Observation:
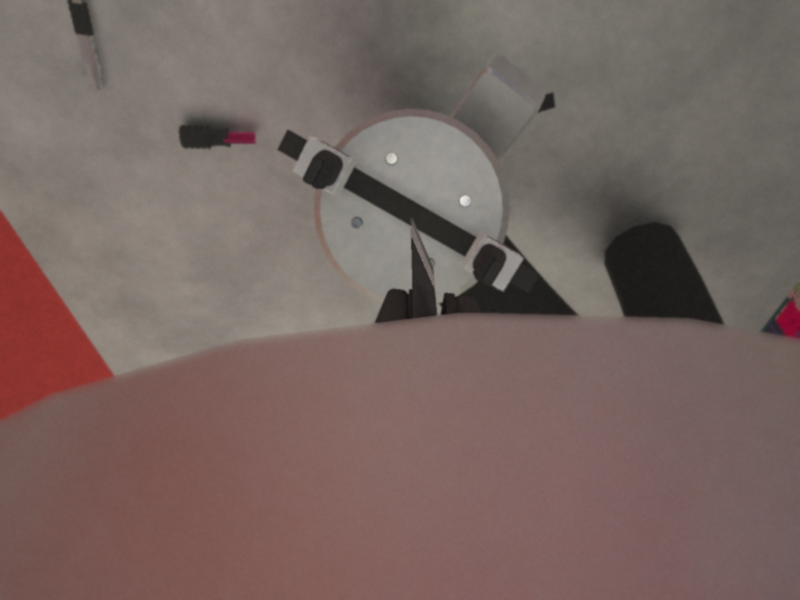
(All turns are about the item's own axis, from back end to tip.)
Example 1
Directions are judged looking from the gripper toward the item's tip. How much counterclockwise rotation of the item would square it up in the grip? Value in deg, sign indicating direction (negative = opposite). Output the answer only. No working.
-29

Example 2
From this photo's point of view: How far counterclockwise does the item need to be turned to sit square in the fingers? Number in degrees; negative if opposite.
-29
